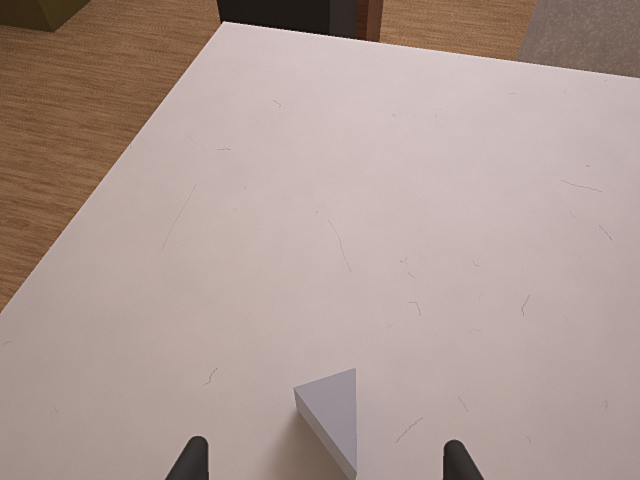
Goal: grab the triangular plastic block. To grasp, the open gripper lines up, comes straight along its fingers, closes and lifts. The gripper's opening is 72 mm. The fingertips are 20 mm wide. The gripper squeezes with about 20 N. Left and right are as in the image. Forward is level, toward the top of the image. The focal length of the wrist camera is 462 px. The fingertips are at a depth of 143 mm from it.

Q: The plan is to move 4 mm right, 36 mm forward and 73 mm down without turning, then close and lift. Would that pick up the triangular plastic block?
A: Yes
